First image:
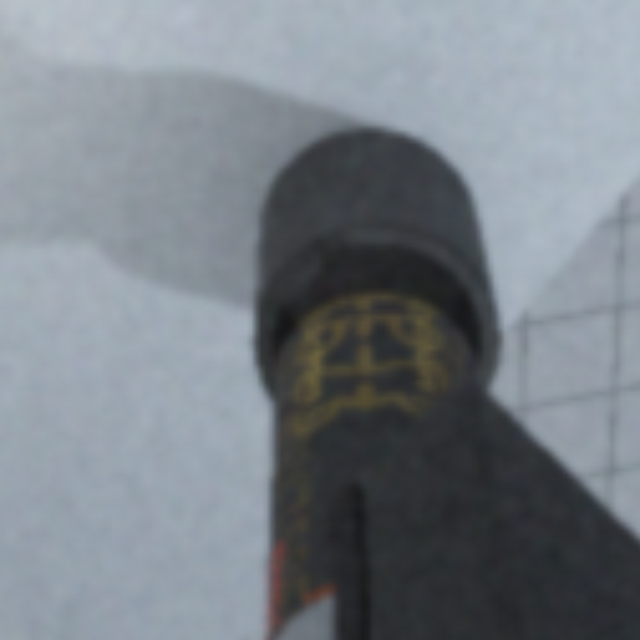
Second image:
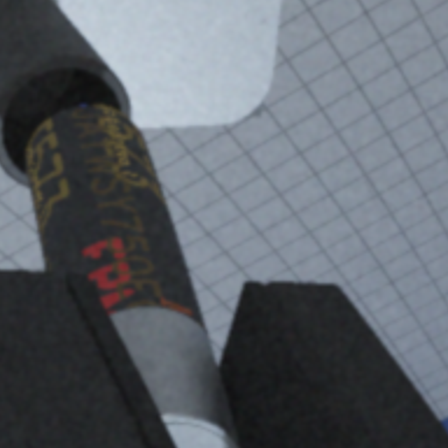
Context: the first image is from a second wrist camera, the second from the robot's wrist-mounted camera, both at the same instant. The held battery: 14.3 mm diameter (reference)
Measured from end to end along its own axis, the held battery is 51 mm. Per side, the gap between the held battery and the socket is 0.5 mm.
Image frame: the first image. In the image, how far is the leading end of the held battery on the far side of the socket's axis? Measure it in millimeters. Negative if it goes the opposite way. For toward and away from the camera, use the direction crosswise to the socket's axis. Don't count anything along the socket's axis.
0
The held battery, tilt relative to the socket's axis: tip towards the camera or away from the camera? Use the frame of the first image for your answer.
towards
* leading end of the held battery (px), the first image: (376, 383)
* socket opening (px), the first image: (377, 343)
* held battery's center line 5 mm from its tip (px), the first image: (377, 419)
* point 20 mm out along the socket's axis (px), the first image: (384, 440)
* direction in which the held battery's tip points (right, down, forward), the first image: [0.03, -0.50, 0.86]
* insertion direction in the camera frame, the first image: [0.02, -0.34, 0.94]
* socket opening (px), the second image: (62, 126)
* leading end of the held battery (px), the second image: (86, 158)
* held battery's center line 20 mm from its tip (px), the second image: (114, 264)
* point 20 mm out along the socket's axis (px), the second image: (114, 205)
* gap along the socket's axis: 9 mm
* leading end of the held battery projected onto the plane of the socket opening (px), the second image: (63, 123)
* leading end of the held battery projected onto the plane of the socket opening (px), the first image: (373, 340)
